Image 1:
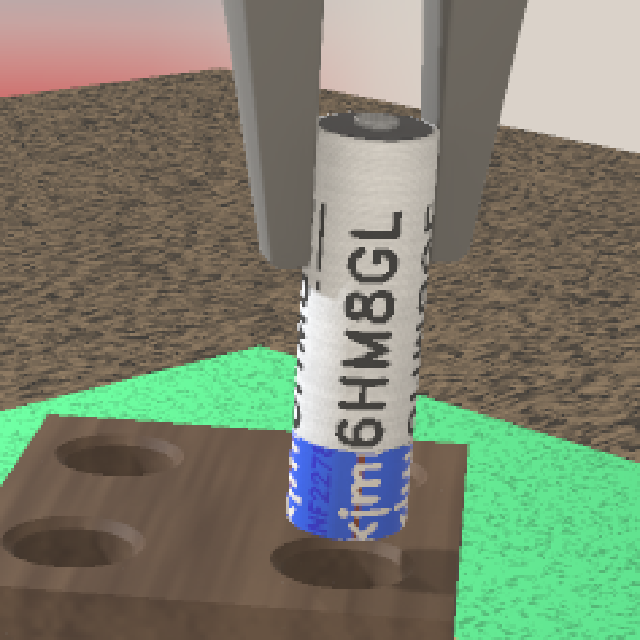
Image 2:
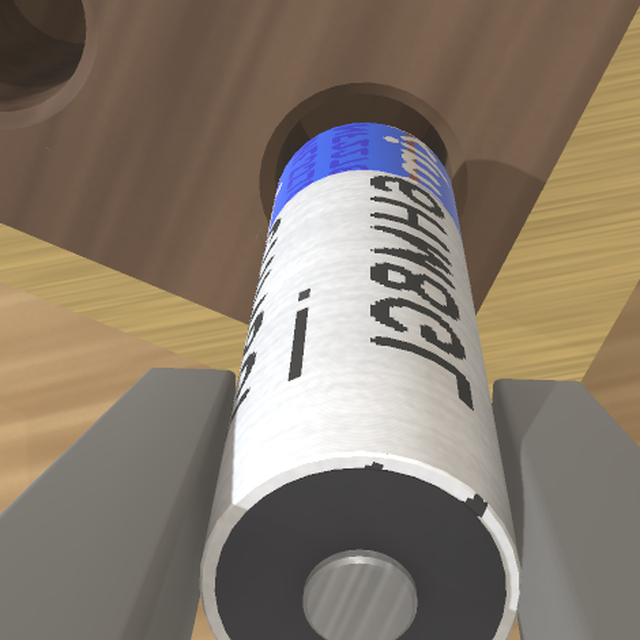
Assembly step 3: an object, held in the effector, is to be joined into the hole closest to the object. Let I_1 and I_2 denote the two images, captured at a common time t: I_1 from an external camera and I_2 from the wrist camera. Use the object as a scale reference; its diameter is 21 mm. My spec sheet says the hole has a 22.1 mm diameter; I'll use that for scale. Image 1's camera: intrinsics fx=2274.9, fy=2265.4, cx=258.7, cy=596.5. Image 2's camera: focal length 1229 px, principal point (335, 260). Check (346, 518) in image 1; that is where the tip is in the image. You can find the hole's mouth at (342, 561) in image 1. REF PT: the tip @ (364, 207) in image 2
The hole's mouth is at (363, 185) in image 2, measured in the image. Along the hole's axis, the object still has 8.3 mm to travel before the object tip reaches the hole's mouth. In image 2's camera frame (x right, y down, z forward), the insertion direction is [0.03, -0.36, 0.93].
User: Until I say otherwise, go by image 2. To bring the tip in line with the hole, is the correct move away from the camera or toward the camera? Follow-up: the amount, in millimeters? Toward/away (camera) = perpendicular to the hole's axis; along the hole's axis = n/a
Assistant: 0 mm
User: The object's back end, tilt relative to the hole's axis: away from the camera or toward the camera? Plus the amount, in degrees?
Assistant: Away, 2°
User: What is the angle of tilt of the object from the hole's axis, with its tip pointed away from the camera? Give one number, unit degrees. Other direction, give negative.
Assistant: -2
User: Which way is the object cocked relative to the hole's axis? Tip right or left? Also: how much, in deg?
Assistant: 0°
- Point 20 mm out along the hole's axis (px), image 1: (348, 455)
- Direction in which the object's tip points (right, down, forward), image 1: [-0.05, 0.91, 0.42]
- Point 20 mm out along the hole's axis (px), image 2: (361, 240)
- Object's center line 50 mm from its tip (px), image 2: (362, 431)
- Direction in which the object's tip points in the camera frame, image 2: [0.03, -0.40, 0.92]
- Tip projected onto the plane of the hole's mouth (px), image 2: (365, 186)
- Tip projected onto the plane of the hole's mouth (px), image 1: (343, 561)
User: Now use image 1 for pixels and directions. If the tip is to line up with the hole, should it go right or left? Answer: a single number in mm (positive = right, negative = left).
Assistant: 0
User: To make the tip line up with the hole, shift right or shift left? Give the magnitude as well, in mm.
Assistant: 0 mm
